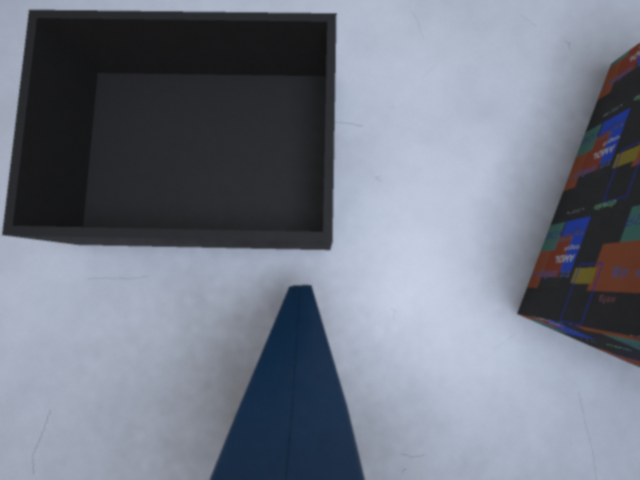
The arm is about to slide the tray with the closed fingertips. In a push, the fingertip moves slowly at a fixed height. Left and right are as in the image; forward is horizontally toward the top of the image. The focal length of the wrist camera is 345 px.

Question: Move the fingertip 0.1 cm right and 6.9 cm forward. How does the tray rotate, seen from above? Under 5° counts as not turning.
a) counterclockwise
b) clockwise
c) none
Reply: a

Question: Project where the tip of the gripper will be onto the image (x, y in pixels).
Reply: (304, 138)

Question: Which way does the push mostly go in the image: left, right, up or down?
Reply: up

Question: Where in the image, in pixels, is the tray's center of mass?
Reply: (198, 146)

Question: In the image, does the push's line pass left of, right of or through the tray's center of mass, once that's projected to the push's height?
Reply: Right of it
